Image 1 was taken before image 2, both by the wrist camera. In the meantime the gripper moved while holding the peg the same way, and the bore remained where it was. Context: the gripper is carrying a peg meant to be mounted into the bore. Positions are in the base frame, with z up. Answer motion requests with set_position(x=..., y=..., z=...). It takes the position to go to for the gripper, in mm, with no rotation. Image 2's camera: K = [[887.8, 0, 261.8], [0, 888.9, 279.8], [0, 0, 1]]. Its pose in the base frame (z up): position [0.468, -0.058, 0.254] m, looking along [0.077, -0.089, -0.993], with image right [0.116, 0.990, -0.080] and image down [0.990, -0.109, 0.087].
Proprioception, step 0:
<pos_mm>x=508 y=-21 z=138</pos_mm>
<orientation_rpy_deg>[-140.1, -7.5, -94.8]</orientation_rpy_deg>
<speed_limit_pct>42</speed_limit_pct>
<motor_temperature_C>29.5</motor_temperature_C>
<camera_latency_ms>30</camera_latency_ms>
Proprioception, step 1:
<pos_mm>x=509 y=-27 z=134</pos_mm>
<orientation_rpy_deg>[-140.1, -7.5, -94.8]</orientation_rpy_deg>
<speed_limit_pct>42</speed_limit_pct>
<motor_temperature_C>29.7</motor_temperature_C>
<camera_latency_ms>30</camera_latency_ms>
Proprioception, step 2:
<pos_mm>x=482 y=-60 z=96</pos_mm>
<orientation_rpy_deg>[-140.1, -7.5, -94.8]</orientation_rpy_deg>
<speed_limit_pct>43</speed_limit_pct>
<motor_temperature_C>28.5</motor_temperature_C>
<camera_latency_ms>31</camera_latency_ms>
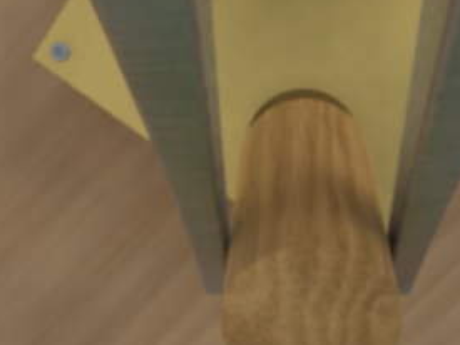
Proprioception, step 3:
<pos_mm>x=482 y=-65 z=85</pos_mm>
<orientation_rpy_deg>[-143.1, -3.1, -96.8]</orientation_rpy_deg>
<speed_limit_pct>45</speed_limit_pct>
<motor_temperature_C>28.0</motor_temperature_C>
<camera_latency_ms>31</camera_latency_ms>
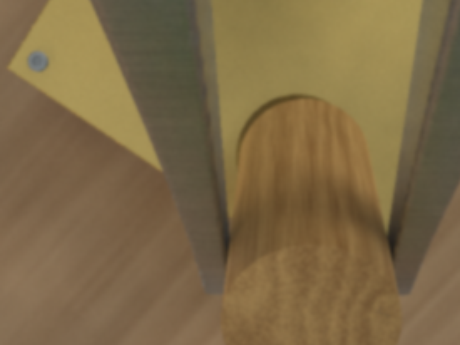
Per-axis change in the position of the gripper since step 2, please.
x=0 y=-5 z=-11
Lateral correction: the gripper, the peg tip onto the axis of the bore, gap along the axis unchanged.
set_position(x=482, y=-65, z=85)
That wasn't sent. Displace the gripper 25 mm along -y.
set_position(x=482, y=-90, z=85)
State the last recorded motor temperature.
28.0 C
